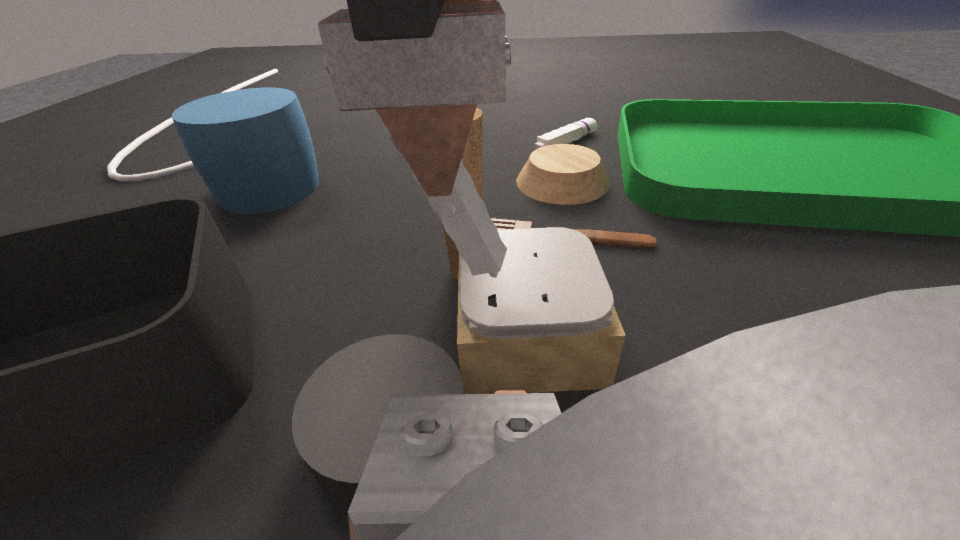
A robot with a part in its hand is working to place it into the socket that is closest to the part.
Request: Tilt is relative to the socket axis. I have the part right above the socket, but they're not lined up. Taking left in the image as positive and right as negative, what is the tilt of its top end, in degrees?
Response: 22°
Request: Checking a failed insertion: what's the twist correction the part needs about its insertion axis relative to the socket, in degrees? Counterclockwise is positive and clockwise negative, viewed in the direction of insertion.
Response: 17°
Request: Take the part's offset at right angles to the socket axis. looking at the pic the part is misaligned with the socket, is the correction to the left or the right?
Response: to the left
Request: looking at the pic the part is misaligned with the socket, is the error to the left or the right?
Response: to the right
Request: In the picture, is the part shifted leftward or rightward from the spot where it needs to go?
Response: It's shifted rightward.
